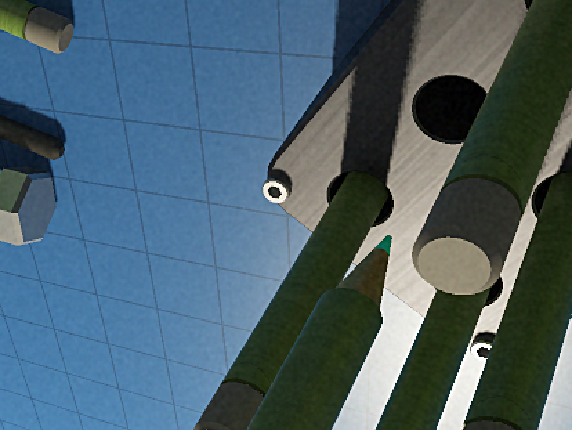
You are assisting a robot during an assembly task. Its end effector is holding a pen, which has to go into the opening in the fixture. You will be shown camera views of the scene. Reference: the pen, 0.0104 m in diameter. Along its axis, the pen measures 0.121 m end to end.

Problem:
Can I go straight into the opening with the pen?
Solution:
Yes. It's lined up and straight, so guide it straight in.
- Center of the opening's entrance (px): (451, 110)
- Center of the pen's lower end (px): (389, 237)
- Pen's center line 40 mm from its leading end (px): (304, 399)
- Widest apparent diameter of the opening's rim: 75 px
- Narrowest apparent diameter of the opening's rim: 64 px
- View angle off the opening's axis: 32°
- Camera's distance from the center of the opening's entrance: 19.5 cm
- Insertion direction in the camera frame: [0.49, -0.65, 0.58]
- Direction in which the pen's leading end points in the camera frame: [0.49, -0.65, 0.58]
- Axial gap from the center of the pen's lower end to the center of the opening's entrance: 41.8 mm
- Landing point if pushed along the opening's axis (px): (453, 113)
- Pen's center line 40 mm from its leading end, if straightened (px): (304, 399)
